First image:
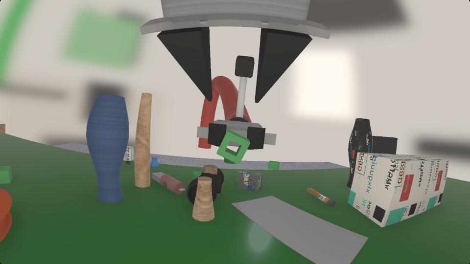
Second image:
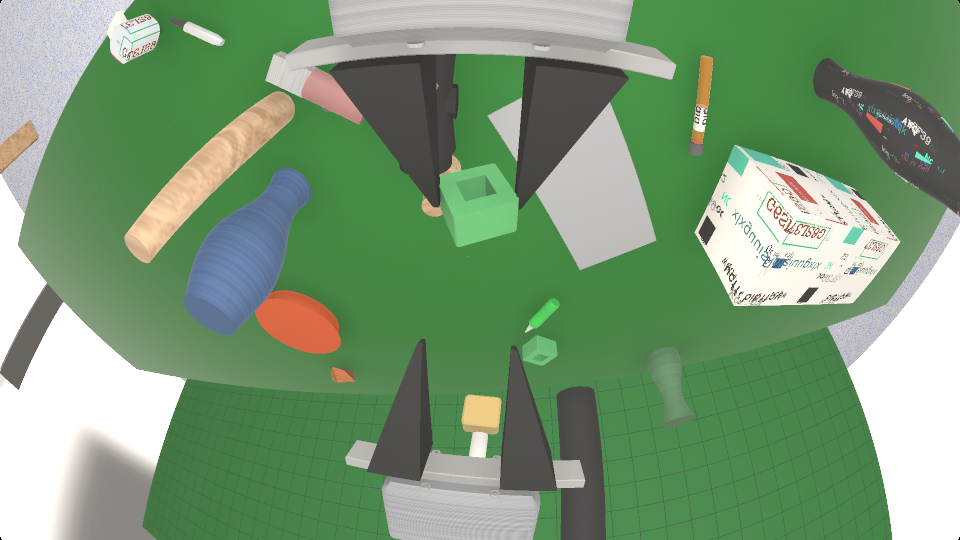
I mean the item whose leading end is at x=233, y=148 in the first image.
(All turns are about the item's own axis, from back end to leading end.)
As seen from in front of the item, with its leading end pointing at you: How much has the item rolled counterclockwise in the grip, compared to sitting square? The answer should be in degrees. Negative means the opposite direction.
-21
